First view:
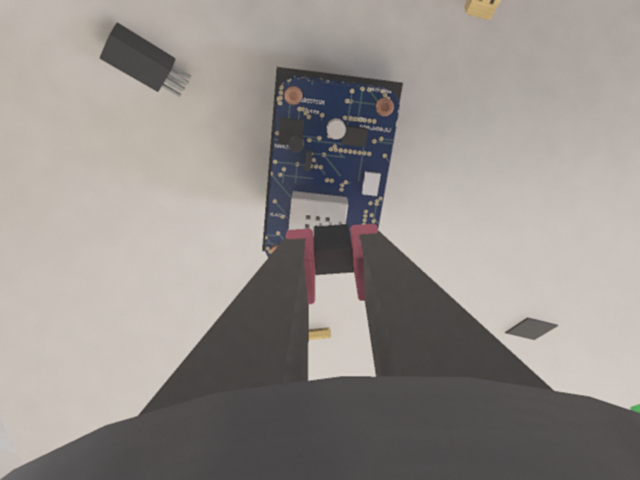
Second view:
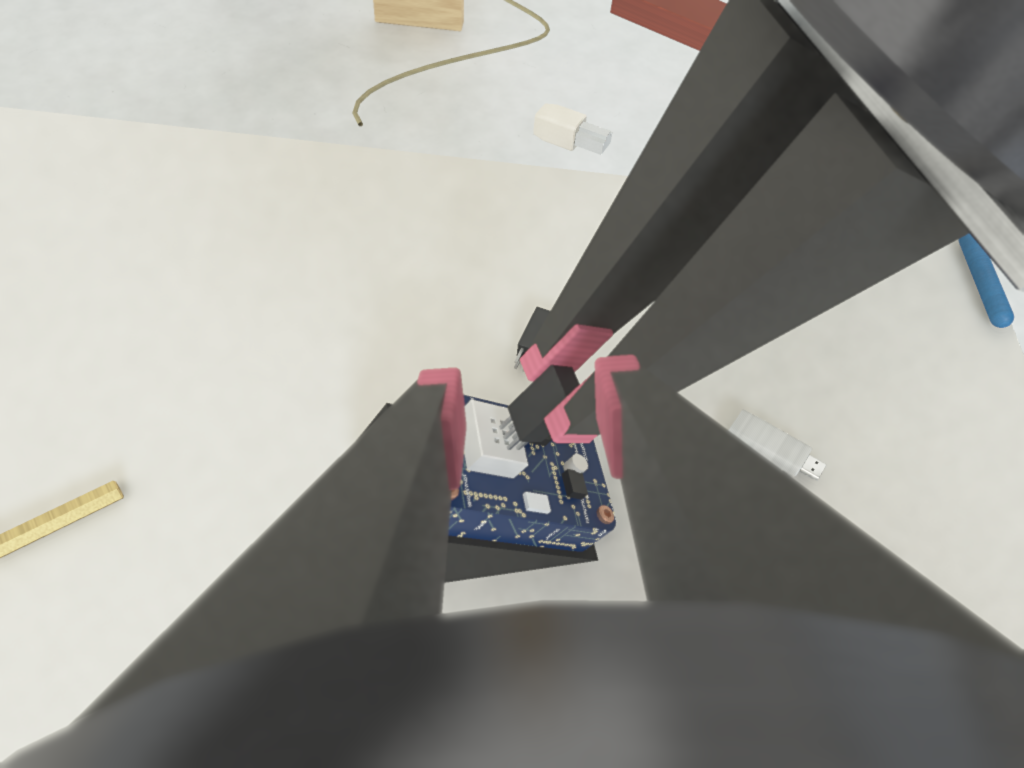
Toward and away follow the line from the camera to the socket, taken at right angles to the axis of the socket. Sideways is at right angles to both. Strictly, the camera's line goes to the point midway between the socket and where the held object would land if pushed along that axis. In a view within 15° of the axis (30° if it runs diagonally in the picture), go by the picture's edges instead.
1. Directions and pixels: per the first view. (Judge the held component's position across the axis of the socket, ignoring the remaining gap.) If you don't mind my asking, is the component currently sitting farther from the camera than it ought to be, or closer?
farther

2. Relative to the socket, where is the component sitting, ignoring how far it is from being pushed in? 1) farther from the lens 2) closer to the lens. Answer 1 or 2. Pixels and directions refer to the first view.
1

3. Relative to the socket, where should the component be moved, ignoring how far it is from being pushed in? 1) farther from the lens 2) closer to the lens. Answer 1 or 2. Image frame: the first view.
2

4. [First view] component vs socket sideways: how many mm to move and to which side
4.6 mm, left

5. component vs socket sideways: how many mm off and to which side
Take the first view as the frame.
4.6 mm, right

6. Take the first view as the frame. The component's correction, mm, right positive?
-4.6 mm

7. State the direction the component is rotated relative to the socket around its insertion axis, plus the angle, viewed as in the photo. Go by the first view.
counterclockwise, 11°
